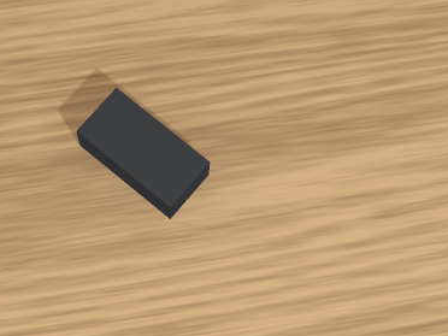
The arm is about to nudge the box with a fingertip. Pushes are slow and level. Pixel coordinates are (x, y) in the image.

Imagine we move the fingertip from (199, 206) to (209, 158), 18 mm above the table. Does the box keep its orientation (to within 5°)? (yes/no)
no

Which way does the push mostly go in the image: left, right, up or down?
up
